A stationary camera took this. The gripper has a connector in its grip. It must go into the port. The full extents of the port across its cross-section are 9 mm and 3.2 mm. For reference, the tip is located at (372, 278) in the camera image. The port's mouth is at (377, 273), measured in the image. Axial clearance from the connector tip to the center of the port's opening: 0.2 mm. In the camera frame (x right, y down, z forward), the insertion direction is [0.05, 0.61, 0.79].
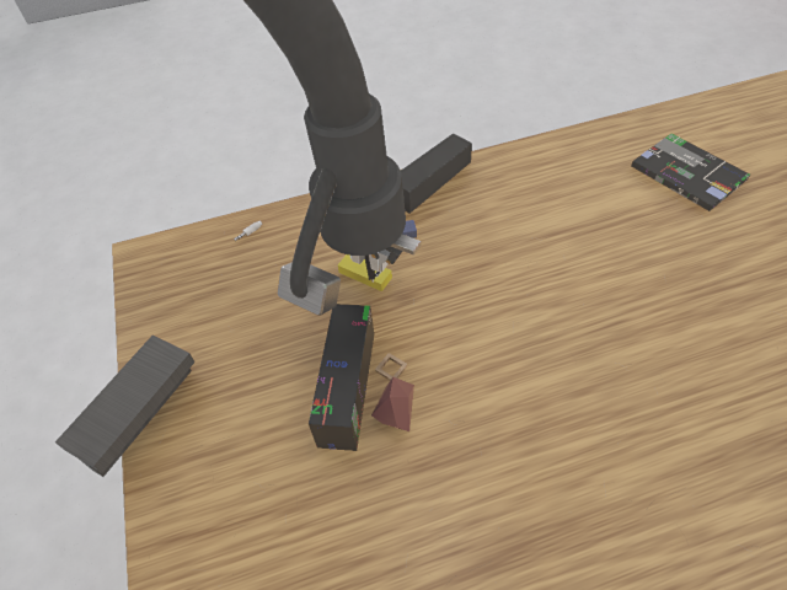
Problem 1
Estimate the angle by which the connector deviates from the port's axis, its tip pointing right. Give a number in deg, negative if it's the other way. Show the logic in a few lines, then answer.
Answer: Tip at (372, 278)
30 mm back along its center line: (369, 258)
If it were straight, that would be at (370, 258)
The difference has a component of 1.3 px left
At about 1.08 px/mm, that's 1.3 / 1.08 = 1.2 mm
Its back end leans asin(1.2 / 30) = 2° that way, so its tip points right
Final answer: 2

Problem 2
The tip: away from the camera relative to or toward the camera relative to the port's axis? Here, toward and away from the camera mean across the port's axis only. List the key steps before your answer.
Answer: Tip at (372, 278), port at (377, 273)
Gap along the axis ≈ 0.2 mm
Pushed straight in, it lands at (372, 279)
Its miss has a component of 5.2 px toward the camera
Scale that way ≈ 0.79 px/mm
Offset = 5.2 / 0.79 = 6.6 mm
Final answer: toward

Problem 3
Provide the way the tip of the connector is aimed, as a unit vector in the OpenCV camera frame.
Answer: [0.09, 0.60, 0.80]

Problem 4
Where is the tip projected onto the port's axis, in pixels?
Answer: (377, 273)
